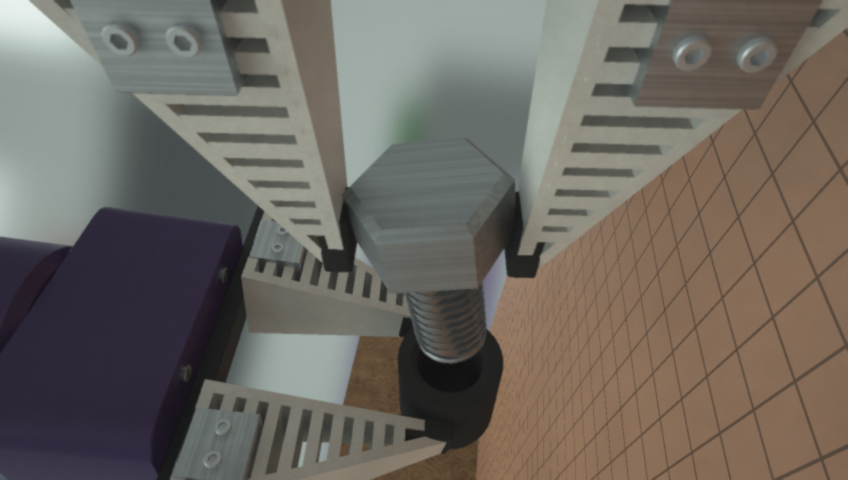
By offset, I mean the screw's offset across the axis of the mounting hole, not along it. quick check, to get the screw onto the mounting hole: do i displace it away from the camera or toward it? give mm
away from the camera, 4.0 mm
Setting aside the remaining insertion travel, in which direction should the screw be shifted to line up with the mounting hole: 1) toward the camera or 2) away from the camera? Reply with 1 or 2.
2
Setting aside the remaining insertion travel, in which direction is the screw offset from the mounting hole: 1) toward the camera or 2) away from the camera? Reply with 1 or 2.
1
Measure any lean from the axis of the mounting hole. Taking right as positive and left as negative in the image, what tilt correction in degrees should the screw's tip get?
-8.5°
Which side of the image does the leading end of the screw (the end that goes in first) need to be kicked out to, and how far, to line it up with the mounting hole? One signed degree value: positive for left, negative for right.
8.5°
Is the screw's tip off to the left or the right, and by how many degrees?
The right, 8.5°
